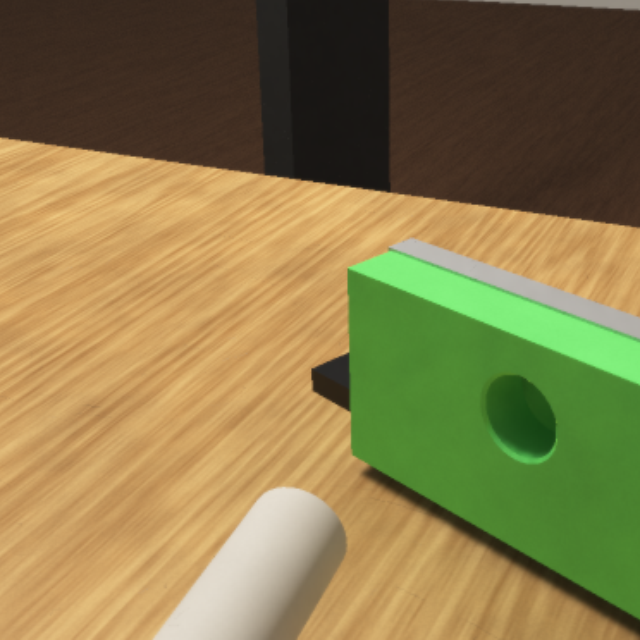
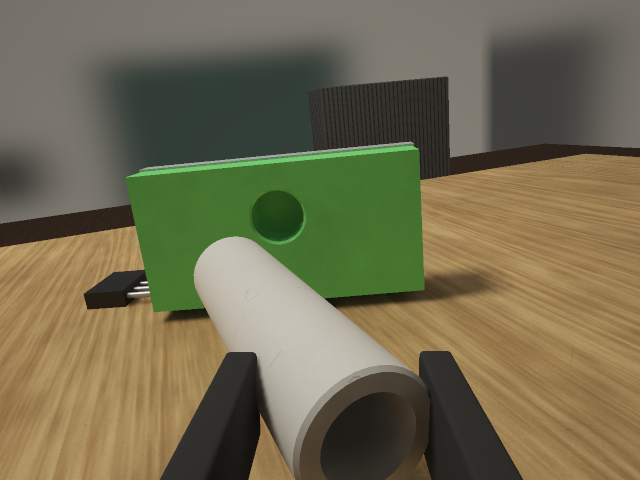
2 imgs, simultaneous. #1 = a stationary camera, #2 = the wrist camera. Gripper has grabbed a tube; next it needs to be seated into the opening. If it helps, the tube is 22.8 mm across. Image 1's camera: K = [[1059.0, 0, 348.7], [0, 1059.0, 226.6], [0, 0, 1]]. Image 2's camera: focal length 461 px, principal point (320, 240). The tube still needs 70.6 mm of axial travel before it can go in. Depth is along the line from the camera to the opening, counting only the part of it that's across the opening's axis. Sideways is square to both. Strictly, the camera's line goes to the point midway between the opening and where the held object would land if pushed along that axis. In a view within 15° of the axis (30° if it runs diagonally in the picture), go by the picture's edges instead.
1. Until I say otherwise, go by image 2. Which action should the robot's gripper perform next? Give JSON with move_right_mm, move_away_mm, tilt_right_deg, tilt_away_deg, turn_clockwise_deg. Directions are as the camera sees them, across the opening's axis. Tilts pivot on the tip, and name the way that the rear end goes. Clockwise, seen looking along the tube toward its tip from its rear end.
{"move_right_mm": 4.0, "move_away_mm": -3.1, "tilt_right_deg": -21, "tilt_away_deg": 14, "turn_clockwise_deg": 0}
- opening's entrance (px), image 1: (517, 418)
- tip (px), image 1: (298, 531)
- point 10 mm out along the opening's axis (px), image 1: (493, 433)
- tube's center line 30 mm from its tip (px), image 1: (237, 624)
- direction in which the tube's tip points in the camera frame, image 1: [0.36, -0.36, 0.86]
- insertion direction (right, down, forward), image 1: [0.73, -0.26, 0.64]
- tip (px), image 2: (233, 274)
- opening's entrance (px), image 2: (277, 216)
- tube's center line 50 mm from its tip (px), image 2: (294, 349)
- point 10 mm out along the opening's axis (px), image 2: (274, 222)
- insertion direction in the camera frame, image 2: [0.02, -0.28, 0.96]
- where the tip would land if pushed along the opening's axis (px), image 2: (266, 218)
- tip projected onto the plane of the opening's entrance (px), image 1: (502, 412)
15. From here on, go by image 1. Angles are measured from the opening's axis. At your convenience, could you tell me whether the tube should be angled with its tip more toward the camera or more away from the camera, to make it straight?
Toward
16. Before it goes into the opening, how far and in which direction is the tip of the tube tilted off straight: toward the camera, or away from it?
17.9° away from the camera
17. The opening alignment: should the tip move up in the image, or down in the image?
down
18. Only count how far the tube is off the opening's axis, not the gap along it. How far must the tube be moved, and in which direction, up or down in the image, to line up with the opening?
3.3 mm down
